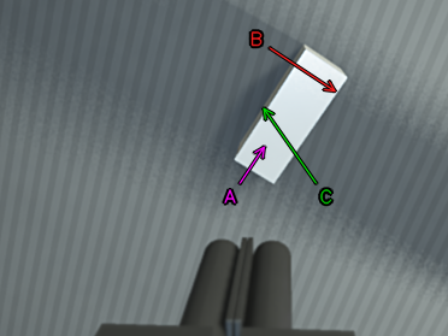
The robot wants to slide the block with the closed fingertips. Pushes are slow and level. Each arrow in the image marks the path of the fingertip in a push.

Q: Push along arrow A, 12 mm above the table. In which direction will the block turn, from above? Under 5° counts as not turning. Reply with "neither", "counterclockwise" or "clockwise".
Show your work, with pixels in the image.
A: The push goes from (240, 183) to (264, 147).
In the image, it goes mostly up.
The center of mass is at (289, 112).
The push's line passes through the center of mass.
Pushing up, through the center of mass, slides it with almost no turn.
Answer: neither
